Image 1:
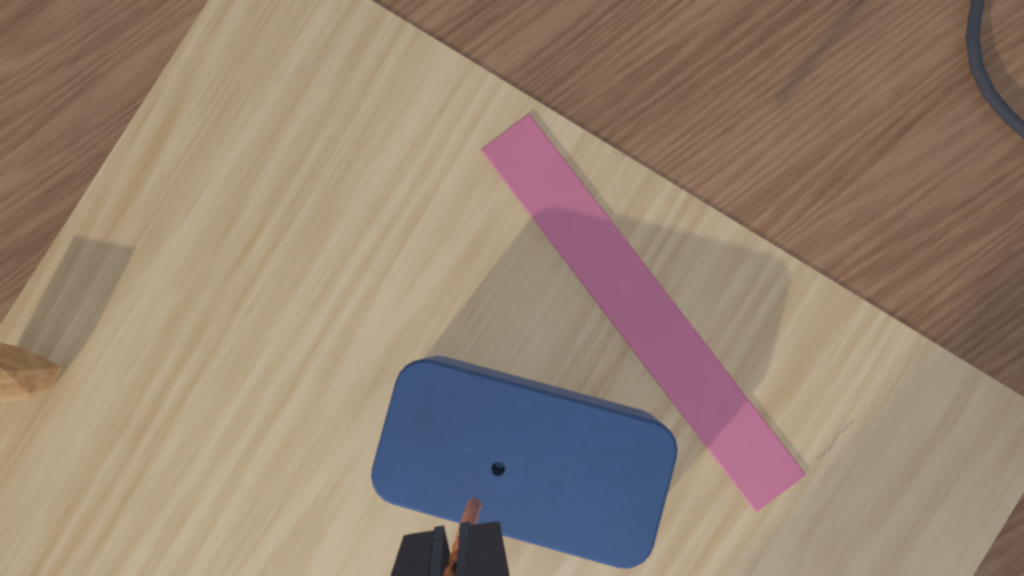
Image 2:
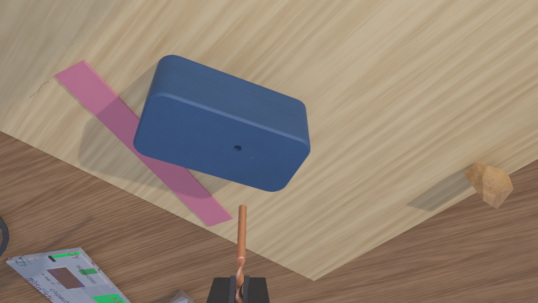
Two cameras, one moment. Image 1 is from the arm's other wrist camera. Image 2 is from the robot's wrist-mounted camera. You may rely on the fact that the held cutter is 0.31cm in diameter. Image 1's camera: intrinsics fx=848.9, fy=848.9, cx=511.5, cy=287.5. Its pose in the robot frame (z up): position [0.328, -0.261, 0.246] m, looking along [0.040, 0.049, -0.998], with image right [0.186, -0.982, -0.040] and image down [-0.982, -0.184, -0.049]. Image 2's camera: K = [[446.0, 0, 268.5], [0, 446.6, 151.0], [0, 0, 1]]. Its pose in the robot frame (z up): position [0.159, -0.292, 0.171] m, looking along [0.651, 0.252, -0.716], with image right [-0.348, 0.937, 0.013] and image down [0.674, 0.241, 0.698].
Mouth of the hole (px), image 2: (237, 148)
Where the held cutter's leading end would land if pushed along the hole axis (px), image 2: (245, 145)
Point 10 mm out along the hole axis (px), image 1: (495, 475)
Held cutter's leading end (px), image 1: (474, 504)
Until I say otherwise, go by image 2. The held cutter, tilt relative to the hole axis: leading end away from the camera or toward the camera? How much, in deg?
3 deg away
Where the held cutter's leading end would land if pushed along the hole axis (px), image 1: (485, 476)
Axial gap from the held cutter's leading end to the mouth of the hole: 34 mm
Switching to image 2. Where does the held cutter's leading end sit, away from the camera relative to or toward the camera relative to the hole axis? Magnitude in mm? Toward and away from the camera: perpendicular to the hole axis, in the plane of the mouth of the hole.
2 mm toward
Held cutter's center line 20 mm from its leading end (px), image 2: (241, 249)
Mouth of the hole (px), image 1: (498, 469)
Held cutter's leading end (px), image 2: (242, 206)
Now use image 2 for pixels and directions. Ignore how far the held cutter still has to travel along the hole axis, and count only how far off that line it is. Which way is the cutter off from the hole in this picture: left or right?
right
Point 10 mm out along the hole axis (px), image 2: (236, 164)
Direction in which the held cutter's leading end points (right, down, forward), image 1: [0.03, 0.00, 1.00]
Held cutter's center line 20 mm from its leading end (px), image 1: (465, 531)
